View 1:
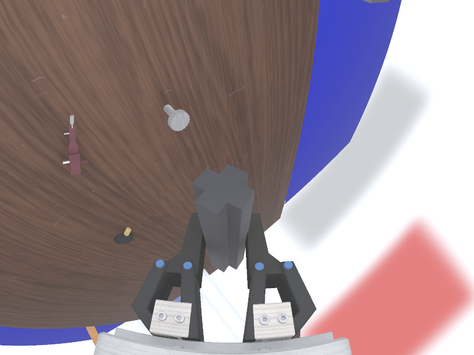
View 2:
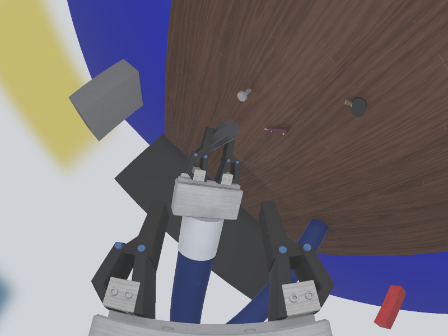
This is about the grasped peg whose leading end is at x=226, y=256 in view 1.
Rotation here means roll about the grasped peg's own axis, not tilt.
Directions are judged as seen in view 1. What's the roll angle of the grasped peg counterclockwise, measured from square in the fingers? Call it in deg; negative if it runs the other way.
-32
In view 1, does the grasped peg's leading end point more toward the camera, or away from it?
away
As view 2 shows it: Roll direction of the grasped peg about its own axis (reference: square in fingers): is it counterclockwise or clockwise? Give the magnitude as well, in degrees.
counterclockwise, 32 degrees
